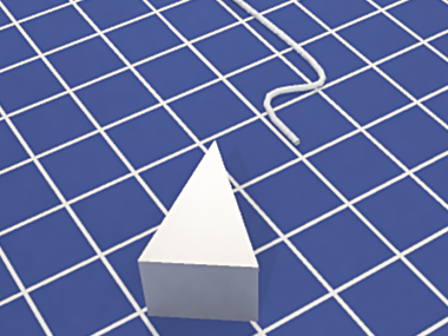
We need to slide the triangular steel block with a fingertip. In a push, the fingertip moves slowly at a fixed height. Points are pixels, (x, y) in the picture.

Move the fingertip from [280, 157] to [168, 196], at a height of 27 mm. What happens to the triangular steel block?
It slides, and turns counterclockwise by about 40° (seen from above).
